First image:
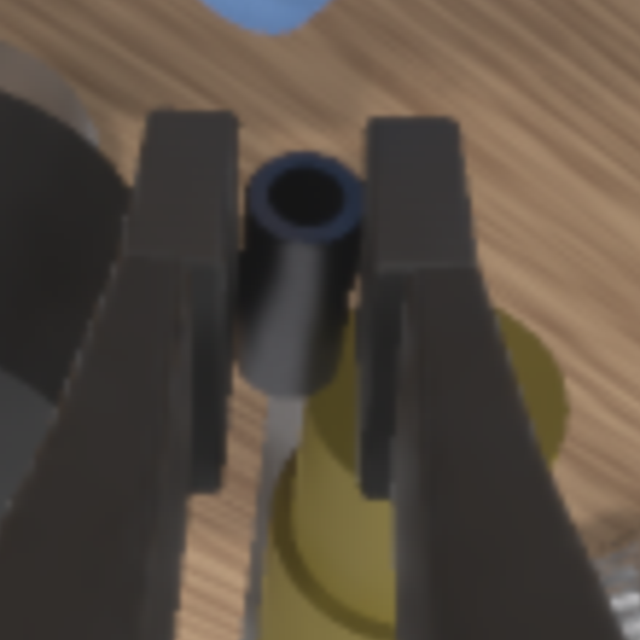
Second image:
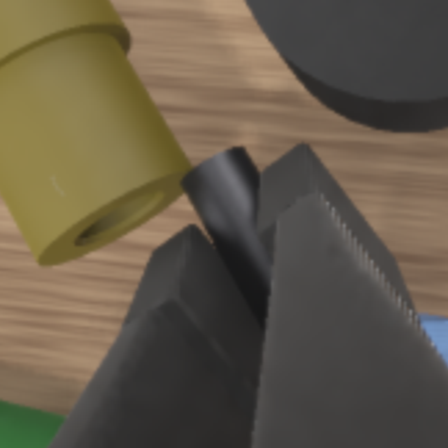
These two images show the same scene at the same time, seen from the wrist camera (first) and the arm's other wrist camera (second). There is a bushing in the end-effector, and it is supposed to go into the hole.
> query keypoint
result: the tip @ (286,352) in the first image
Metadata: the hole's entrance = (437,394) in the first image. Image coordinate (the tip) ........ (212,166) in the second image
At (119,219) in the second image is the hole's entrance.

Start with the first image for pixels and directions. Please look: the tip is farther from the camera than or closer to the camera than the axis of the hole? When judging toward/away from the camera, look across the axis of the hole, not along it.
farther

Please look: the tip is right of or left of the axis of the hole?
left

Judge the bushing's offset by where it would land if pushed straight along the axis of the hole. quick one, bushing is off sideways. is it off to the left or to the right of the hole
to the left

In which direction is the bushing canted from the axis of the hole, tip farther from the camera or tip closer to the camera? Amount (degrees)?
farther, 2 degrees

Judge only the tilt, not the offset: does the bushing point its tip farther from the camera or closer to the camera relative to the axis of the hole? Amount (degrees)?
farther, 2 degrees

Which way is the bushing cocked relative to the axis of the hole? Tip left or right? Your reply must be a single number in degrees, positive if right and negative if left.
-1
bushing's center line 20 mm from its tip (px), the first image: (304,212)
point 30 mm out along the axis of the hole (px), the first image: (488,164)
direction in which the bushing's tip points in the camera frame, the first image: [-0.05, 0.60, 0.80]
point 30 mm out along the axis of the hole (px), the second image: (241,431)
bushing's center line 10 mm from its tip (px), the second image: (251,232)
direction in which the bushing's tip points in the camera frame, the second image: [-0.51, -0.83, 0.25]
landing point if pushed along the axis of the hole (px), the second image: (211,164)
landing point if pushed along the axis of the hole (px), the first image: (286,354)
